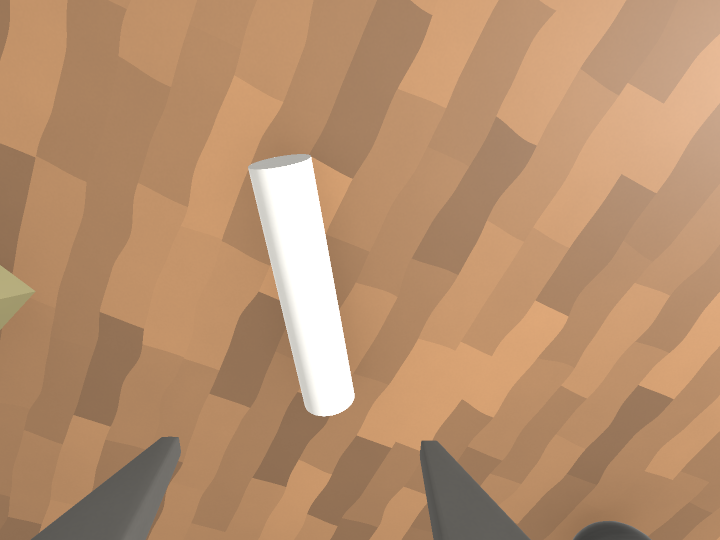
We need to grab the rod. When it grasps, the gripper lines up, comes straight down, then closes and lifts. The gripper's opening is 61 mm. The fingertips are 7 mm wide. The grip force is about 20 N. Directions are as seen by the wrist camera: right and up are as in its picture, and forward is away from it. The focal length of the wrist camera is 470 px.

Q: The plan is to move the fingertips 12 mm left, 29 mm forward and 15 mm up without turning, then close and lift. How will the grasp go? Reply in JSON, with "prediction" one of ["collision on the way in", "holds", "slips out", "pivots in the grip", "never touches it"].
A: {"prediction": "never touches it"}

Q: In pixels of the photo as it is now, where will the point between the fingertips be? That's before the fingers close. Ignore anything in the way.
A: (275, 365)

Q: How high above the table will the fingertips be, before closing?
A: 30 mm

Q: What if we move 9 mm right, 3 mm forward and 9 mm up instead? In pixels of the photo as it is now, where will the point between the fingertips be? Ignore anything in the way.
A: (338, 407)

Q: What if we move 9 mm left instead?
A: (265, 446)

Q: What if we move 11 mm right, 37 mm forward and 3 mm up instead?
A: (348, 394)
